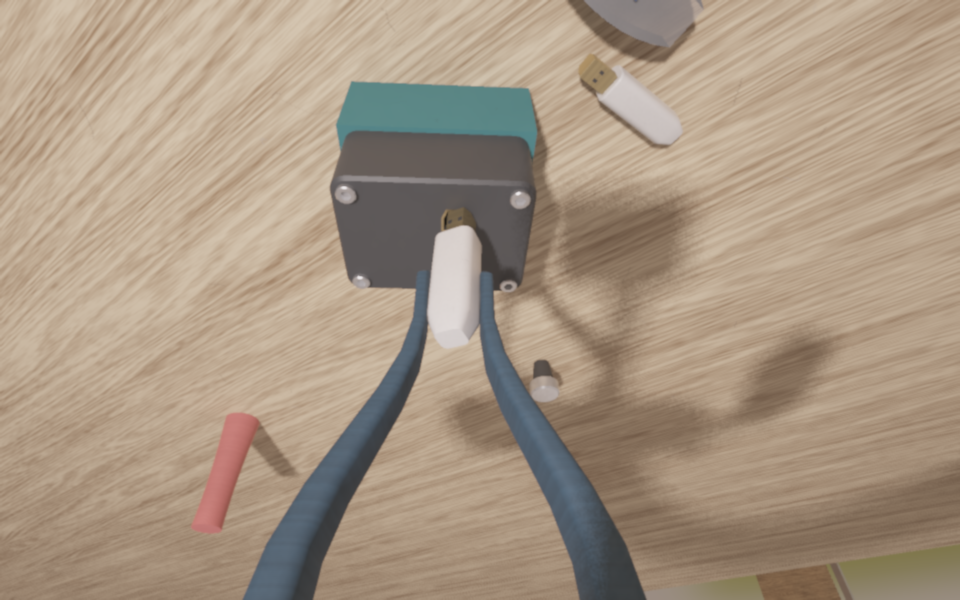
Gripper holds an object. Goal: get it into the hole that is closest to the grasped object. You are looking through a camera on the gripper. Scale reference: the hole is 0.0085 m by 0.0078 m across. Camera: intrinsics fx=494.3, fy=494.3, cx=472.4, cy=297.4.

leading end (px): (460, 217)
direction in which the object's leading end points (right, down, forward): [0.03, -0.74, 0.67]
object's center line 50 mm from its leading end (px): (451, 337)
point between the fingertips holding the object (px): (454, 279)
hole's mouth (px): (456, 220)
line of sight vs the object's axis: 38.7 degrees
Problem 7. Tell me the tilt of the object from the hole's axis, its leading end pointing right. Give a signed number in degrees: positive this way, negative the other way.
2.2
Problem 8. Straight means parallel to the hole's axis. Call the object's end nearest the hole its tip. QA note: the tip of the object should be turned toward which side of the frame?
Left
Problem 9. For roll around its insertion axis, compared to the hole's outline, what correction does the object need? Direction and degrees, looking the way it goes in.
Clockwise 25.6°
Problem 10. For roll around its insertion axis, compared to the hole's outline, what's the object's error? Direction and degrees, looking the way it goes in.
Counterclockwise 25.6°
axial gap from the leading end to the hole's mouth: 0.6 mm
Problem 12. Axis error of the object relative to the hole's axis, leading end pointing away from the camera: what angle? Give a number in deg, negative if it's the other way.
-0.2
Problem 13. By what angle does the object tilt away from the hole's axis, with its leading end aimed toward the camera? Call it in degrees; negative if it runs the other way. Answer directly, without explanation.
0.2
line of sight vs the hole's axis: 38.8 degrees
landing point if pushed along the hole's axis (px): (460, 216)
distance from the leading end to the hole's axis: 2.4 mm
